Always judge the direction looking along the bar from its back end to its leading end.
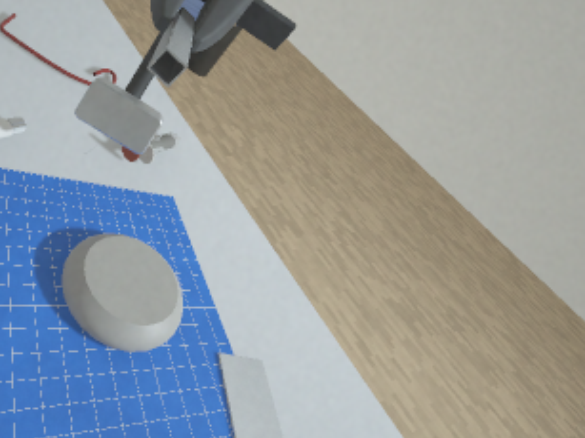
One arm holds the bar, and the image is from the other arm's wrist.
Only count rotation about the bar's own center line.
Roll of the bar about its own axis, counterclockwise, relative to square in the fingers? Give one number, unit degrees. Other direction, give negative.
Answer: 11
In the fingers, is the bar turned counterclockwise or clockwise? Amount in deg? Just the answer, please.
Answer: counterclockwise, 11°
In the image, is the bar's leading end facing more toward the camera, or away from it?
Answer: toward
